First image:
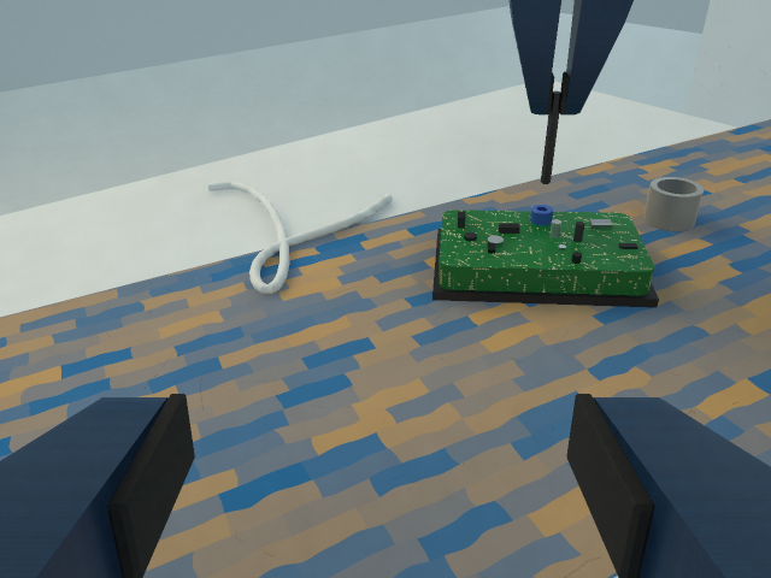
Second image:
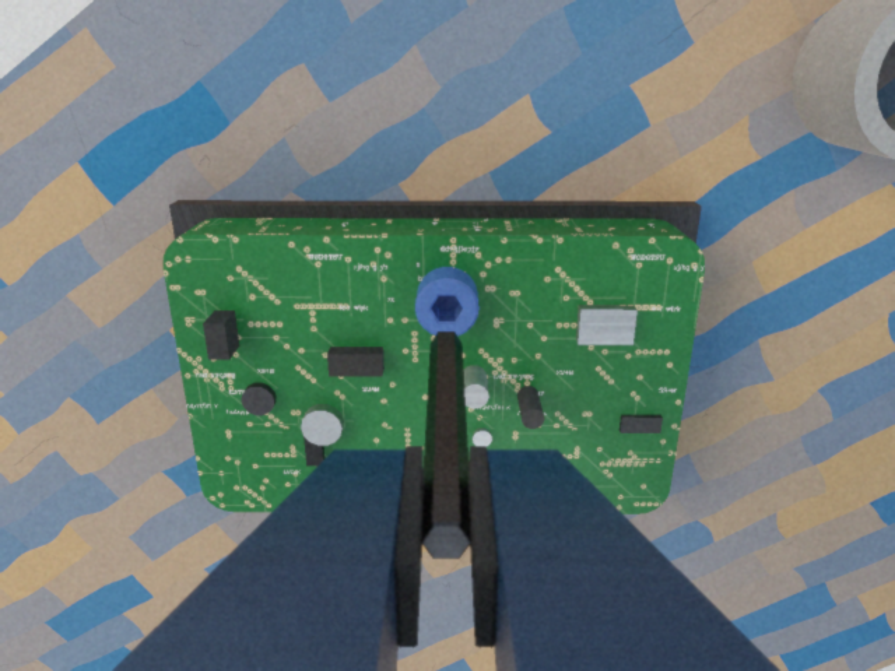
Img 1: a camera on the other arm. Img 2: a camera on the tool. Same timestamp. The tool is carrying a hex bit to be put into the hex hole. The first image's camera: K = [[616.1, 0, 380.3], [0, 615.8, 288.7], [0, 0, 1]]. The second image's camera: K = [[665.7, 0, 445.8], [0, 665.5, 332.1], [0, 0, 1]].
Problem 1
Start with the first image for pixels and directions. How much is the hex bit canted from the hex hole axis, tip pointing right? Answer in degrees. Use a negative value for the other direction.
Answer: -1

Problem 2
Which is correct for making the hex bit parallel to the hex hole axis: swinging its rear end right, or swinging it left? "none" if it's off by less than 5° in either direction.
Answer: none
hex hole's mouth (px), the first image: (542, 208)
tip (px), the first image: (545, 182)
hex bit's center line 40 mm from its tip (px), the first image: (556, 95)
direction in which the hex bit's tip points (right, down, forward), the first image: [0.03, 0.84, 0.55]
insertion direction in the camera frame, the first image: [0.04, 0.84, 0.54]
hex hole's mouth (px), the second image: (447, 309)
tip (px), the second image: (446, 343)
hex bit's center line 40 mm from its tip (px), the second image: (446, 533)
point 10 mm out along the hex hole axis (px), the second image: (446, 334)
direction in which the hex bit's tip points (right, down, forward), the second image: [0.00, -0.39, 0.92]
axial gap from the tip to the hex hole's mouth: 13.2 mm
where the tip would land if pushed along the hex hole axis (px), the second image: (447, 309)
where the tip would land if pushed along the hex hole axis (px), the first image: (542, 208)
